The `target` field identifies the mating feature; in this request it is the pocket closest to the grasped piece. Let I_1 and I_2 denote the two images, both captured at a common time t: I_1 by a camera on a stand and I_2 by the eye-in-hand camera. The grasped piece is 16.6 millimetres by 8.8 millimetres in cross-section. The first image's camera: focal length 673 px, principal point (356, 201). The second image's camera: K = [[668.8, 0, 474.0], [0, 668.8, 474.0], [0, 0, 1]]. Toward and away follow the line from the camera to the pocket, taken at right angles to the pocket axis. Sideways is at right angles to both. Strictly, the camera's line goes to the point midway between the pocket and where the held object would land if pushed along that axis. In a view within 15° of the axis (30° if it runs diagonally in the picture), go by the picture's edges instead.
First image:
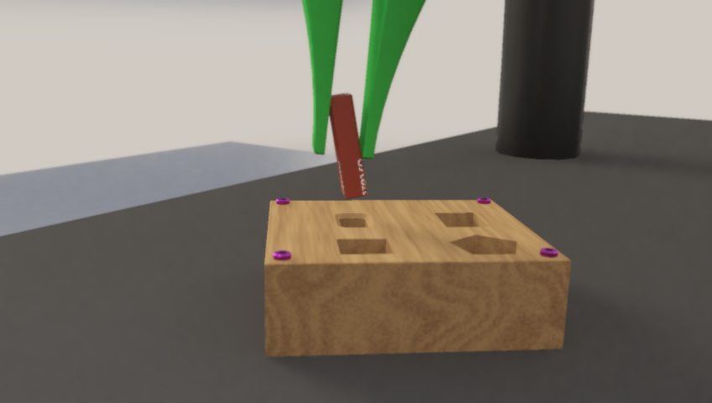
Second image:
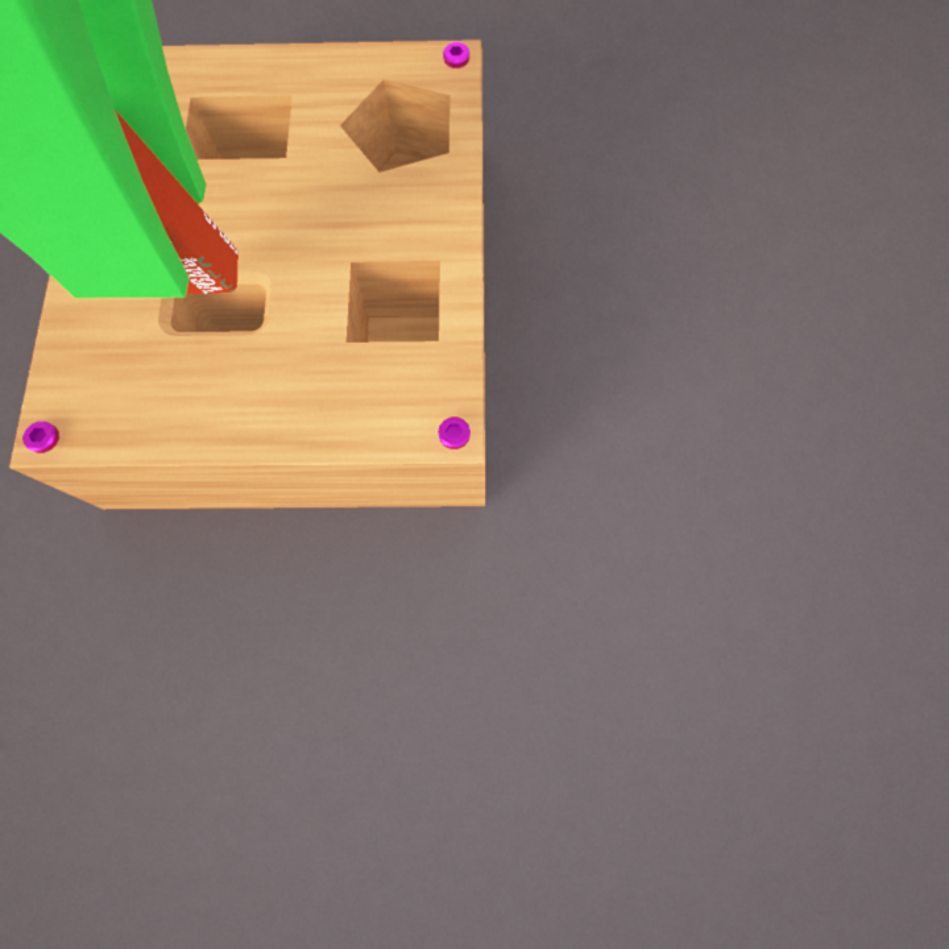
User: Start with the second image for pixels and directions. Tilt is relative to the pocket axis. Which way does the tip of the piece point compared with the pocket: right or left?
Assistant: Right
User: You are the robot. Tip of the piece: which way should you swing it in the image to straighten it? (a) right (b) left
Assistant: b
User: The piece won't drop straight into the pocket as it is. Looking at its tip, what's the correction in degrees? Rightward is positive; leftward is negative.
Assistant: -7°
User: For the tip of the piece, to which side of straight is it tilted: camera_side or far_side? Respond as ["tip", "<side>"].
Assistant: ["tip", "far_side"]
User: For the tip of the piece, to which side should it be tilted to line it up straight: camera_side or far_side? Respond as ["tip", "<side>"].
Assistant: ["tip", "camera_side"]
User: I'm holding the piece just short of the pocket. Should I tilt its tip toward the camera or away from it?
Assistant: Toward the camera.
